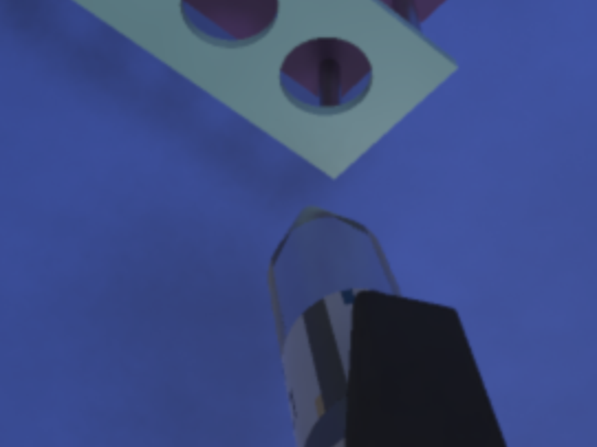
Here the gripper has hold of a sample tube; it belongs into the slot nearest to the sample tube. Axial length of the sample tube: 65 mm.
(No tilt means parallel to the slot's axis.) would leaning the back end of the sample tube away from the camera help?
yes
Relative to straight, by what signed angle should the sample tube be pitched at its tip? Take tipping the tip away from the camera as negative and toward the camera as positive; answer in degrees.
+14°
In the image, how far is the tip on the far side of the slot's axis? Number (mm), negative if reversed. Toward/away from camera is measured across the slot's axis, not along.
2
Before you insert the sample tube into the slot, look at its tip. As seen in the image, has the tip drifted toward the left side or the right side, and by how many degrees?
The left side, 9 degrees
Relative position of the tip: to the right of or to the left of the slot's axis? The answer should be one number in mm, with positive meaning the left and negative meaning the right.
3
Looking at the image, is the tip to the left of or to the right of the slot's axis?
Left
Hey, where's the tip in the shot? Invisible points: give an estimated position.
(310, 217)
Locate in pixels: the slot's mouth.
(326, 77)
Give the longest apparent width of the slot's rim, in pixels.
93
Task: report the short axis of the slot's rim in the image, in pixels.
78
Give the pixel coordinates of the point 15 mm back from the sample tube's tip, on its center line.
(327, 272)
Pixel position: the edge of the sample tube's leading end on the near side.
(310, 205)
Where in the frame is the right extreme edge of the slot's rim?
(372, 75)
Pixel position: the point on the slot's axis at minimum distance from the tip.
(330, 207)
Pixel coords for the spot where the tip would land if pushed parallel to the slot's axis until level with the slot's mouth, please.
(310, 85)
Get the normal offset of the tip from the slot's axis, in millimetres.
4
